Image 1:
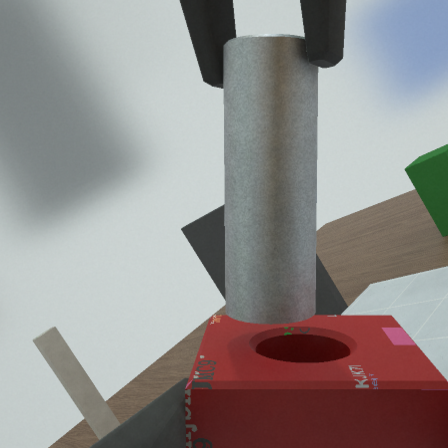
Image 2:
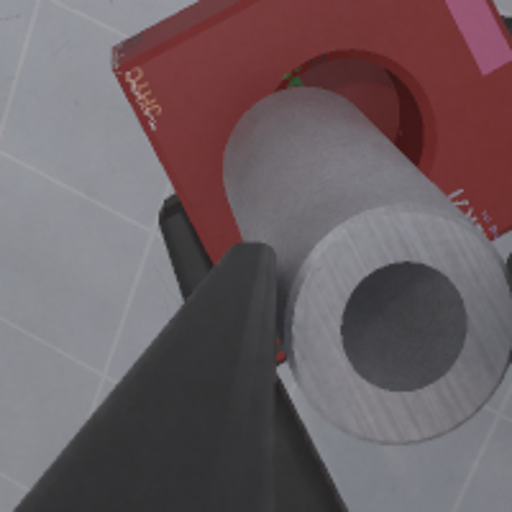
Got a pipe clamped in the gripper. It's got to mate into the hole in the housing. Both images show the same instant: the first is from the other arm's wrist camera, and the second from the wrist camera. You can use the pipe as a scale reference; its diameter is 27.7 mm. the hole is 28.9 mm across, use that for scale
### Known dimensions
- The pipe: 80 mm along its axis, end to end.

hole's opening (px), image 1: (302, 342)
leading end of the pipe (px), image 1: (270, 310)
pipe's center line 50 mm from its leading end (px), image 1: (270, 147)
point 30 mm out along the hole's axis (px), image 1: (303, 246)
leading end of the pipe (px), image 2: (302, 167)
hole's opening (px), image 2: (348, 140)
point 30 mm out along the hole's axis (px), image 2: (382, 180)
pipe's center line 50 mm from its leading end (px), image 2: (356, 251)
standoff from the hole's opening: 9.4 mm
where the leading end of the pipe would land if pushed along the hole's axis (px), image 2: (294, 155)
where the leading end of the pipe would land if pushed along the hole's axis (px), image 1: (270, 340)
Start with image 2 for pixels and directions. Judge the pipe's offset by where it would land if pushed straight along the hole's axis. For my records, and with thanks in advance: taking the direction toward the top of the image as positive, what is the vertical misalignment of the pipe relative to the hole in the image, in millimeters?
-2.3 mm
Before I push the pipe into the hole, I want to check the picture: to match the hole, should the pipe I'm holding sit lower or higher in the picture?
higher
